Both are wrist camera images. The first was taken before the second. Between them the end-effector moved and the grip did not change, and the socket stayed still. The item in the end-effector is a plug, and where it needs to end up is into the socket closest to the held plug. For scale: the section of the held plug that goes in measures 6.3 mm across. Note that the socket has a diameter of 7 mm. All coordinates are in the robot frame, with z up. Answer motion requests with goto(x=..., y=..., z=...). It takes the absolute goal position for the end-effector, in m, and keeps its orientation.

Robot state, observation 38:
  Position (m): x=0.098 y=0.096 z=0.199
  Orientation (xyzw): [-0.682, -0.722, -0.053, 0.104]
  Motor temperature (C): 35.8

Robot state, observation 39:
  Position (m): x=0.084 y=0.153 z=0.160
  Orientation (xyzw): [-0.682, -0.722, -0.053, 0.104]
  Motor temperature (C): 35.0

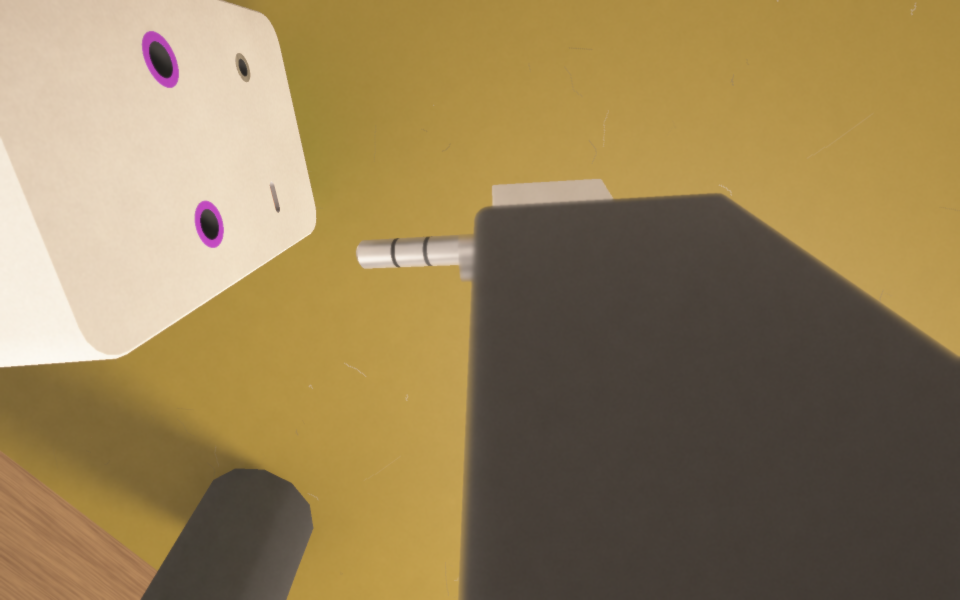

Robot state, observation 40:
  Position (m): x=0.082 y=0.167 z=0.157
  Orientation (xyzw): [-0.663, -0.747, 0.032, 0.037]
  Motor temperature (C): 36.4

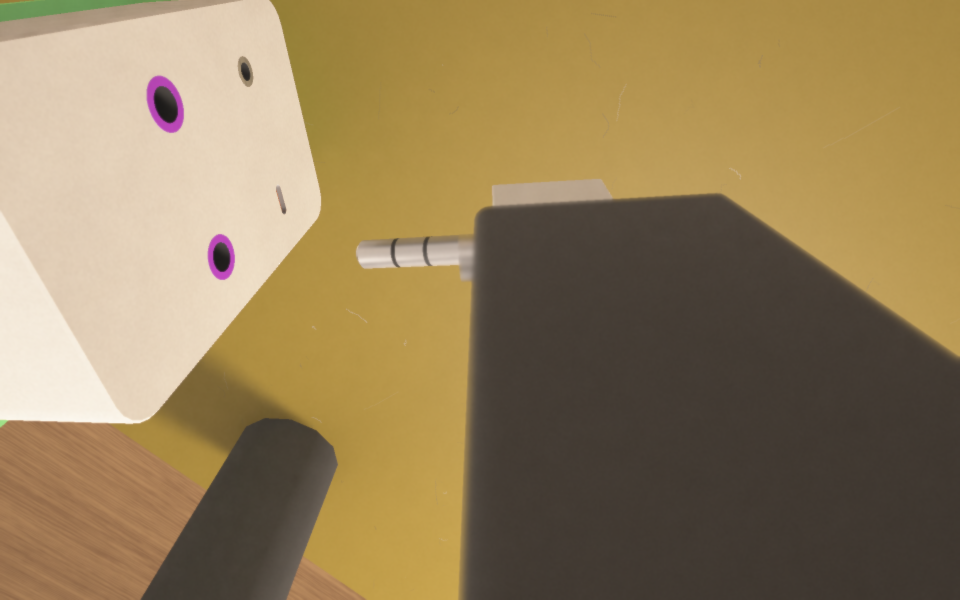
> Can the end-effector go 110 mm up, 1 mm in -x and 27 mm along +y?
goto(x=0.081, y=0.194, z=0.267)
